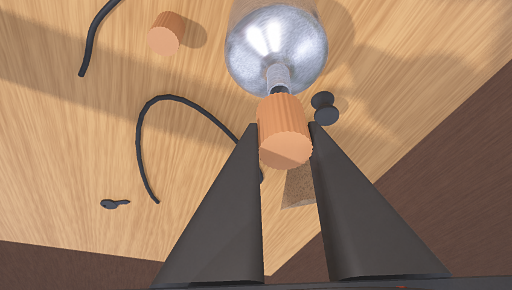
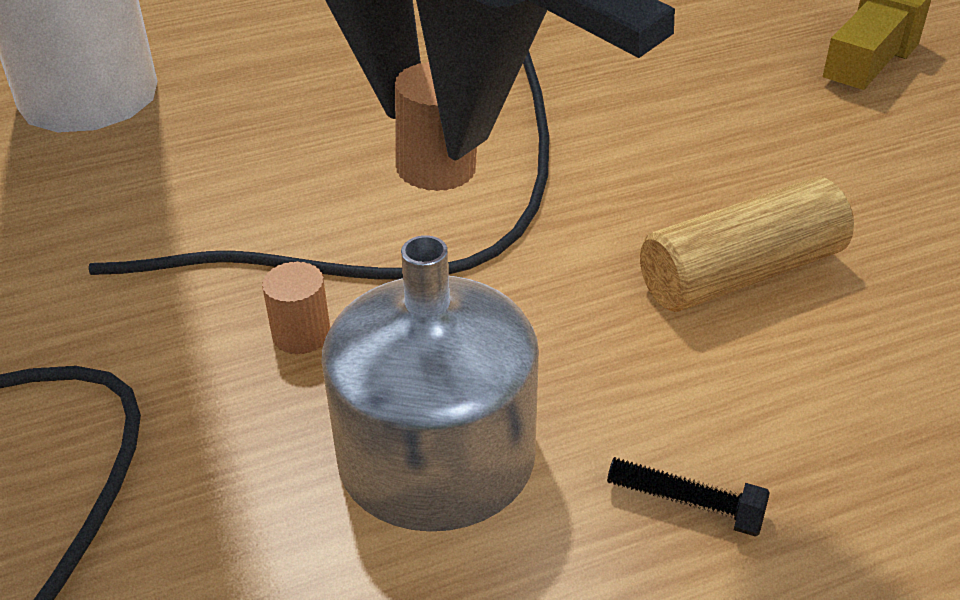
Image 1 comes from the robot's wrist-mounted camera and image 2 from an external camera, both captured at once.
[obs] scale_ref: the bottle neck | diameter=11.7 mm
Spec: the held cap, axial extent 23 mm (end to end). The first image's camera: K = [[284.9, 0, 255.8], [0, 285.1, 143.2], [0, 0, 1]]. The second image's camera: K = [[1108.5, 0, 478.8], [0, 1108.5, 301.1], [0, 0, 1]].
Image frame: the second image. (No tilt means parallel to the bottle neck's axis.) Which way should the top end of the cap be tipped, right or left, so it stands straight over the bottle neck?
It should be tipped left.
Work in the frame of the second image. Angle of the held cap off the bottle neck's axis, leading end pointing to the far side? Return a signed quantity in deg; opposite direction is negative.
0
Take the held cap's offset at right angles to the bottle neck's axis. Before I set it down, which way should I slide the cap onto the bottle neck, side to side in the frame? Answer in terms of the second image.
Left
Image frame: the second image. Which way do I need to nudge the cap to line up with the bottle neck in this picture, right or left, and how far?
Left, 3.9 mm
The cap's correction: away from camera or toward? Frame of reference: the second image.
Toward the camera.
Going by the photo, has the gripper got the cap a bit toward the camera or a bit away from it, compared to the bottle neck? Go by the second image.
A bit away from the camera, 5.1 mm.
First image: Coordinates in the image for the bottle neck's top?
(279, 93)
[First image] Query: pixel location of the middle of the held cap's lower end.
(279, 112)
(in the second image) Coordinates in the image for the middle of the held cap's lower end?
(435, 167)
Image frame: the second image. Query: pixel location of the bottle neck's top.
(424, 249)
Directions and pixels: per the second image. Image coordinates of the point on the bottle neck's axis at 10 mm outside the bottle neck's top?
(422, 217)
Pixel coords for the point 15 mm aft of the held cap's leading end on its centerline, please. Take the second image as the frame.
(437, 113)
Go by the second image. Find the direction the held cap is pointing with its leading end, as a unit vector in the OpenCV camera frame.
[-0.04, 0.75, 0.66]
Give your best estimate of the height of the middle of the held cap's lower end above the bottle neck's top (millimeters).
21.2 mm
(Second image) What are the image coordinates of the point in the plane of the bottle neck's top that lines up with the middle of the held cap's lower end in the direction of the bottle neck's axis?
(439, 235)
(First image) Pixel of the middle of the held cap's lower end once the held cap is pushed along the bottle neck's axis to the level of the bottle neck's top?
(276, 82)
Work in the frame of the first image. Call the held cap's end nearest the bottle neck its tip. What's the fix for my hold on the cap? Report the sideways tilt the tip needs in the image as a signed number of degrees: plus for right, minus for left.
2°
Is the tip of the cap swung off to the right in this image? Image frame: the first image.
No.
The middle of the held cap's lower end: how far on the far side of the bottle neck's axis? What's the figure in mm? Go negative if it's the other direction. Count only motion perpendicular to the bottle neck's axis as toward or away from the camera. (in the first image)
-6.4
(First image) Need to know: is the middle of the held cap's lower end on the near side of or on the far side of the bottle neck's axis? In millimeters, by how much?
near side, 6.4 mm
